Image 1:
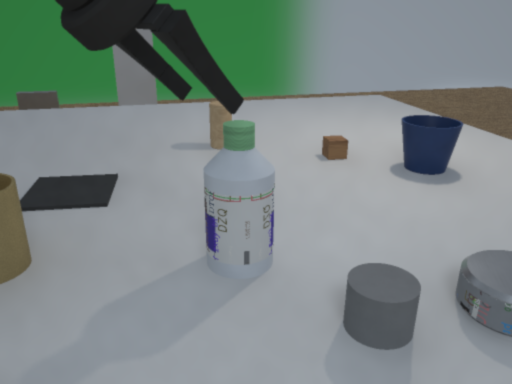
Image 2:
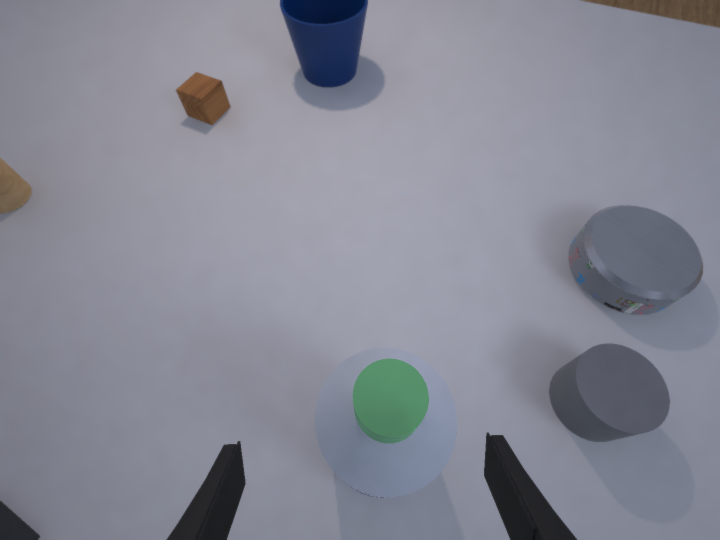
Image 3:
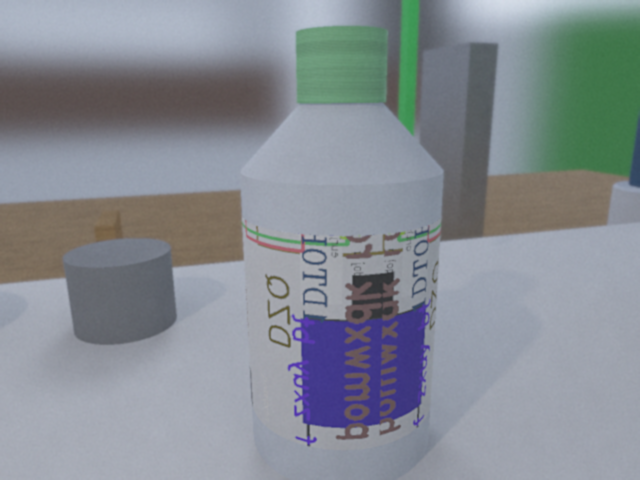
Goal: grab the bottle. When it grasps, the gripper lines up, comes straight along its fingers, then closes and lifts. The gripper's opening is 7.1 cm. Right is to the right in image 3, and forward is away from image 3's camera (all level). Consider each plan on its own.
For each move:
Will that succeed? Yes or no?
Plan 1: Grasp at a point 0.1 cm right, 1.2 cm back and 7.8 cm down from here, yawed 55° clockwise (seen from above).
No
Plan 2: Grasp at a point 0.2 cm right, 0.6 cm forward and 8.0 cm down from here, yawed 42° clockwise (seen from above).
No
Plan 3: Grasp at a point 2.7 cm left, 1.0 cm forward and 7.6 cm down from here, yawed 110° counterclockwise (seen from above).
No
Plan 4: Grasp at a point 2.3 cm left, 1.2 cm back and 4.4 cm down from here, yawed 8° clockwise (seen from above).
Yes
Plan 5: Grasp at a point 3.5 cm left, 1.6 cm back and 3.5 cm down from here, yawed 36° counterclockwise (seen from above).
Yes
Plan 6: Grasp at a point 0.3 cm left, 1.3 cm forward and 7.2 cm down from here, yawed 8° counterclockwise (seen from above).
No
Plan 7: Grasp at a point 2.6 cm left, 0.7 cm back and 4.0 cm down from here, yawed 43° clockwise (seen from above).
Yes
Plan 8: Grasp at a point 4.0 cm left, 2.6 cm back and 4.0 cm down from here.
Yes
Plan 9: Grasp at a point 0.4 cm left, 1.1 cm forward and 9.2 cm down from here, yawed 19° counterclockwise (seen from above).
No
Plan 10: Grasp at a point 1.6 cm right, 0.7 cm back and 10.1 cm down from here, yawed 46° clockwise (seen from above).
No
